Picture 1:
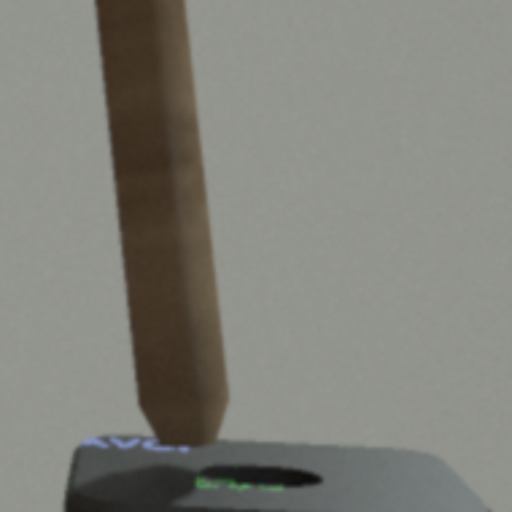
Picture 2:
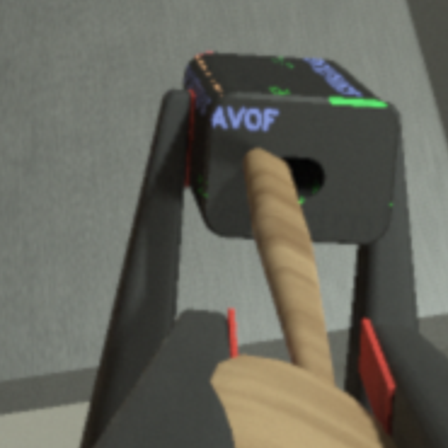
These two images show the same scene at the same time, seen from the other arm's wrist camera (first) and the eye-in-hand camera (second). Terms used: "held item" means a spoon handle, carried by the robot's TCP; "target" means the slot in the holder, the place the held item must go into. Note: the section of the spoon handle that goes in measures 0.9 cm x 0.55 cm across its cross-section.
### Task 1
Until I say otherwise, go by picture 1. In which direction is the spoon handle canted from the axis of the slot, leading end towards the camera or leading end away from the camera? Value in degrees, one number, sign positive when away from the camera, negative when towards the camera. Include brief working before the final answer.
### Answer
If it were straight, the spoon handle would be seen about 78° from end-on
It's seen about 81° from end-on
Its back end leans 81 - 78 = 3° away from the camera, so its leading end points towards the camera
Answer: -3

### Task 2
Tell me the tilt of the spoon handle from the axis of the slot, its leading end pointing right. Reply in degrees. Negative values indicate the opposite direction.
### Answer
8

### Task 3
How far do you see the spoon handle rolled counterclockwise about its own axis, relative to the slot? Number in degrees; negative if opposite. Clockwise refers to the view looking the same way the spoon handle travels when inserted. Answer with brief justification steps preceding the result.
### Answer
Across its leading end, its midline runs from (162, 444) to (214, 443)
Matched to the slot, that would run from (159, 446) to (216, 441)
So it's rolled about 25° clockwise
Answer: -25

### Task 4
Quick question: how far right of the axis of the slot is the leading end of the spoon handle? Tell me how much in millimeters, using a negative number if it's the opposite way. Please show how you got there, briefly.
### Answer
Leading end at (188, 444), slot at (261, 475)
Gap along the axis ≈ 2.0 mm
Pushed straight in, it lands at (187, 465)
Its miss has a component of 74.0 px left
Scale that way ≈ 10.82 px/mm
Offset = 74.0 / 10.82 = 6.8 mm
Answer: -6.8

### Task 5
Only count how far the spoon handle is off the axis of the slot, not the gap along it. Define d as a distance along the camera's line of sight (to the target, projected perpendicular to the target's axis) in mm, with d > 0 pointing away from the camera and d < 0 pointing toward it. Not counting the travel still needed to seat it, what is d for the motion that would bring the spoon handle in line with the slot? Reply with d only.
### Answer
-2.3

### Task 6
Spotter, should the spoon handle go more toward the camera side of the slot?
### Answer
Yes

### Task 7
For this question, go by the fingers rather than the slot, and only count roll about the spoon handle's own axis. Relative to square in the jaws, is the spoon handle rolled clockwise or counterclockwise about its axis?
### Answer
clockwise
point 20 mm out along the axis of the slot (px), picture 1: (268, 259)
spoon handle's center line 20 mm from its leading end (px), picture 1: (165, 233)
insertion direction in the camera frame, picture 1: [-0.03, 1.00, 0.02]
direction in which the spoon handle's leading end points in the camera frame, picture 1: [0.10, 0.99, -0.06]
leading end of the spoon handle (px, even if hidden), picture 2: (265, 164)
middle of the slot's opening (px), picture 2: (296, 176)
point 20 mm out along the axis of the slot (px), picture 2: (319, 210)
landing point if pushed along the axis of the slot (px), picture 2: (263, 161)
